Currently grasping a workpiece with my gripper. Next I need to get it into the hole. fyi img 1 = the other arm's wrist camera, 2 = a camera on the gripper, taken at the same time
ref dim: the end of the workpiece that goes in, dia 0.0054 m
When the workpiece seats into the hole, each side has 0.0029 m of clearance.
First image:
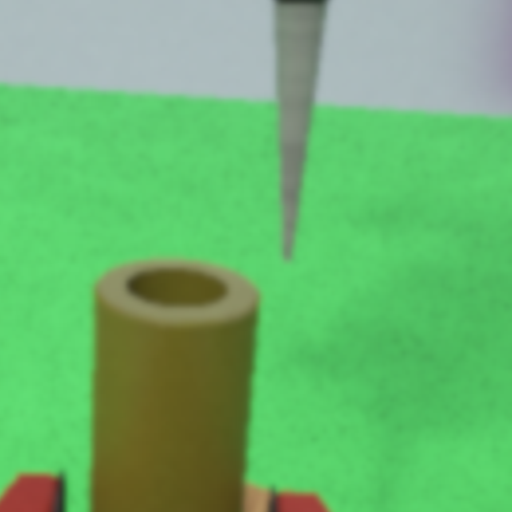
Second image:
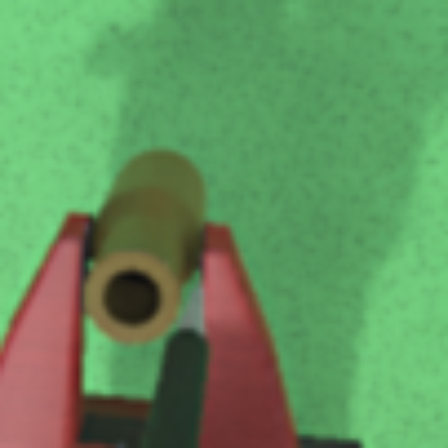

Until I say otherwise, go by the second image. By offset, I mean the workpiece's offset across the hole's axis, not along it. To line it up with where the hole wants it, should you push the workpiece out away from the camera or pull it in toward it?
Push out
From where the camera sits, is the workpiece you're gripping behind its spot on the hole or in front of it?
In front
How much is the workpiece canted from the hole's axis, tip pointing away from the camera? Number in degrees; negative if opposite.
-5
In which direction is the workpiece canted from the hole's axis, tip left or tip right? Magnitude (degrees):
2° right
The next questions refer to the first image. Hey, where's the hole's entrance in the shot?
(177, 286)
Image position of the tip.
(287, 260)
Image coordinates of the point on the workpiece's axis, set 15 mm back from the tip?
(294, 130)
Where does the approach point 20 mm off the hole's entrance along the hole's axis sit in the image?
(186, 104)
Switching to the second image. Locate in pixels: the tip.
(199, 282)
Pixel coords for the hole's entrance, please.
(132, 298)
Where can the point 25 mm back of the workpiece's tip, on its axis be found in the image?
(189, 337)
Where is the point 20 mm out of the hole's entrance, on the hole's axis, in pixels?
(122, 333)
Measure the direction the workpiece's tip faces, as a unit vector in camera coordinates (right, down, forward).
[0.15, -0.23, 0.96]
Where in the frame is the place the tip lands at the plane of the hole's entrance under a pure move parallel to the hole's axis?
(199, 279)
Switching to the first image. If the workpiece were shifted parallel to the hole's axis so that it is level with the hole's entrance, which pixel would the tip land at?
(286, 277)
